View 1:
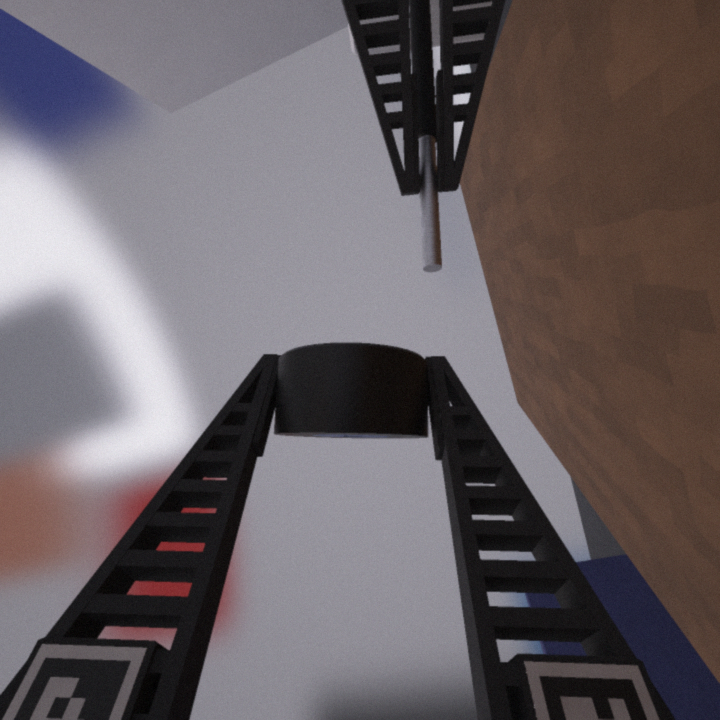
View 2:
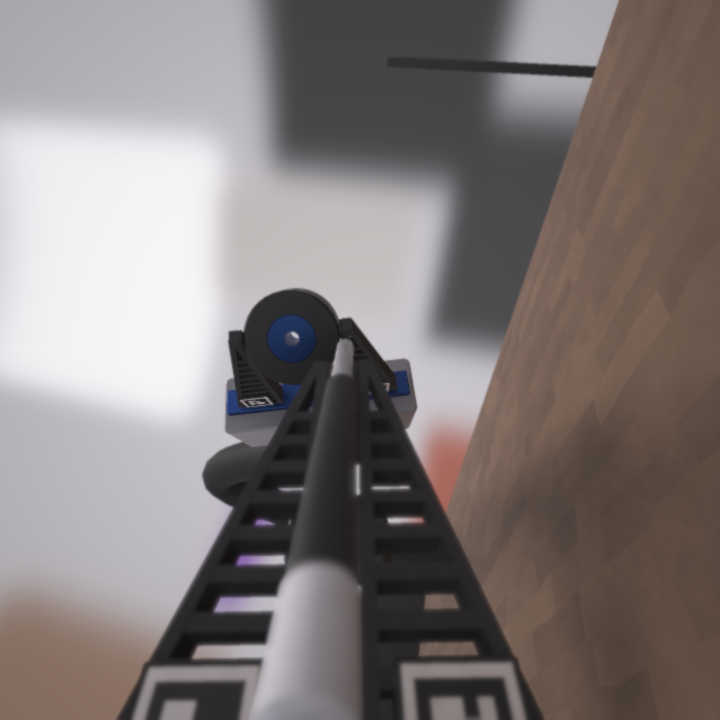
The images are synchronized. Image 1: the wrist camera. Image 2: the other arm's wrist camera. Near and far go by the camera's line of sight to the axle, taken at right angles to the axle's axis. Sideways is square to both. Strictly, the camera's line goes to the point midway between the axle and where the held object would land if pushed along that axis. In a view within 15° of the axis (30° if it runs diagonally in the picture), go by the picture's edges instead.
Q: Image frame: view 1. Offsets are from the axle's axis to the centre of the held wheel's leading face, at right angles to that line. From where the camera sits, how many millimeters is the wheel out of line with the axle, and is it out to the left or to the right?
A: 21.9 mm, to the left
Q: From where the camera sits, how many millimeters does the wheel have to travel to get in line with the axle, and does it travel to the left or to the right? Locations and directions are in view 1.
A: 21.9 mm, to the right
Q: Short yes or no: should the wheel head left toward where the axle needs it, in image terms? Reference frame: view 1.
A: No
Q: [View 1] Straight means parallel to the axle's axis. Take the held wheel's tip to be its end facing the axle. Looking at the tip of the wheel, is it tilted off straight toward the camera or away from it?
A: Away
